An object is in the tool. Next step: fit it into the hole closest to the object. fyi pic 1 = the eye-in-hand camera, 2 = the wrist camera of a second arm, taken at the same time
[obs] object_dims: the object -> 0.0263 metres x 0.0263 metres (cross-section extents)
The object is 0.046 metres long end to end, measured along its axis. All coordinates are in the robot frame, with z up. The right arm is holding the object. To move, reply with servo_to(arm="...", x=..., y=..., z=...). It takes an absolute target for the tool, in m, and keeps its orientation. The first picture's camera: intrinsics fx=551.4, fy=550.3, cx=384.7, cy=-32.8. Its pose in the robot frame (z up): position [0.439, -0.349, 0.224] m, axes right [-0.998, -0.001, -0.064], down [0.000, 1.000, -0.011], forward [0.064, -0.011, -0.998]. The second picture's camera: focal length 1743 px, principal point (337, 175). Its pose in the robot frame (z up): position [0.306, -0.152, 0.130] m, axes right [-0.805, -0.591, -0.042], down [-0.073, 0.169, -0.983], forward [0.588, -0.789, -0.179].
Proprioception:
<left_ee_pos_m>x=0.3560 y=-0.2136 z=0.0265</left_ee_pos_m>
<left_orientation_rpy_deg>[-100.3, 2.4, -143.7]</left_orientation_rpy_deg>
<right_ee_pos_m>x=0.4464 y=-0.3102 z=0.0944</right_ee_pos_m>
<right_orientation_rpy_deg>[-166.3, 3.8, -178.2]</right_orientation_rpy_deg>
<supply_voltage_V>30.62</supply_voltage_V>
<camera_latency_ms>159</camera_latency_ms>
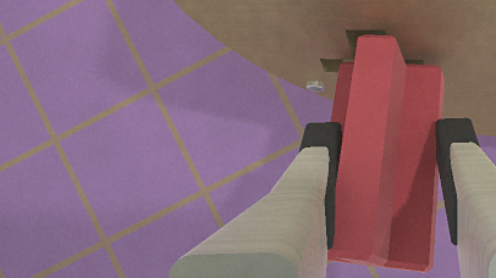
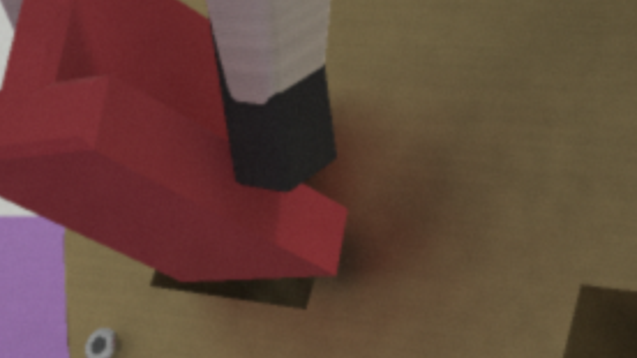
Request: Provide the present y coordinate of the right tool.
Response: -0.3102 m
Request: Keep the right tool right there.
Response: servo_to(arm="right", x=0.4464, y=-0.3102, z=0.0944)
